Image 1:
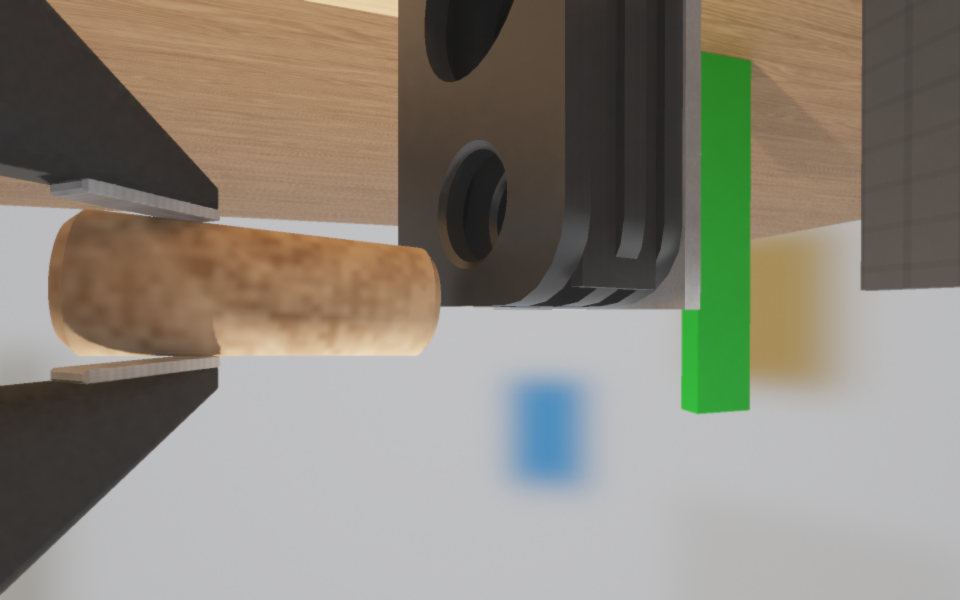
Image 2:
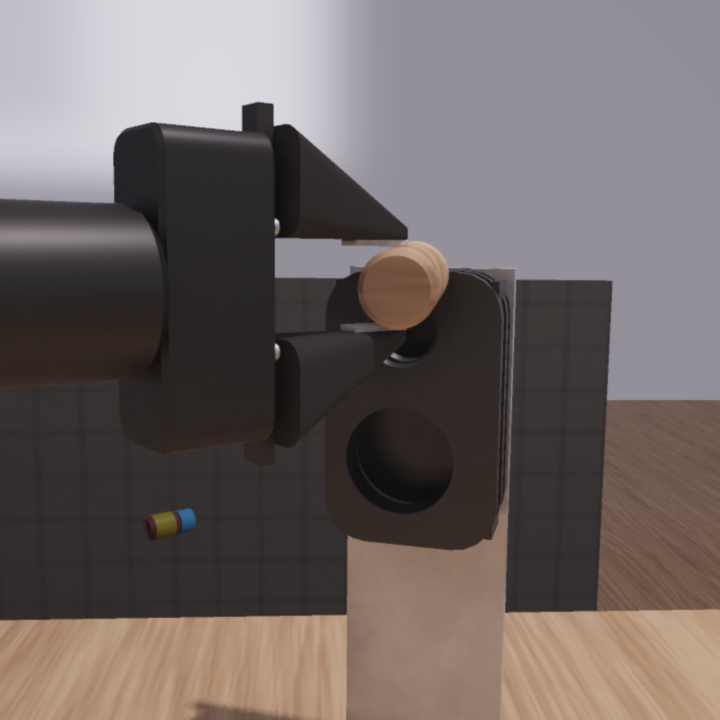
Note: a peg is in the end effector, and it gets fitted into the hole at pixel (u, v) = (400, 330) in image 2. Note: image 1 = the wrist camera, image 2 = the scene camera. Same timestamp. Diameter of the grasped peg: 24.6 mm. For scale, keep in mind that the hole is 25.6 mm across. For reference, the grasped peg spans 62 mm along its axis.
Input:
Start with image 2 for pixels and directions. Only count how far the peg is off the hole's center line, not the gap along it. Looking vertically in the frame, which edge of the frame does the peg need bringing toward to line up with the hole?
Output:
The bottom edge
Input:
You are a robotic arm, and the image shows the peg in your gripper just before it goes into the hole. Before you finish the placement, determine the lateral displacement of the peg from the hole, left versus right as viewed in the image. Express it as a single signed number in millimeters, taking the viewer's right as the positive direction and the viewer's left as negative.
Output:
+7.3 mm
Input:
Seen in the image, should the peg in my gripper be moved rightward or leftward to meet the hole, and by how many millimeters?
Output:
Leftward, 7.3 mm
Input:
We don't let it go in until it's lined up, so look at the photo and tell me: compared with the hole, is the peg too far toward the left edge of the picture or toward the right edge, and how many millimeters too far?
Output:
Toward the right edge, 7.3 mm
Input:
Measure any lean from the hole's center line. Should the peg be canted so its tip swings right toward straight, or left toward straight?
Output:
Right
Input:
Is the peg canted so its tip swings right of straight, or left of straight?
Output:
Left
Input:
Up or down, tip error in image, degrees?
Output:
Up 3°
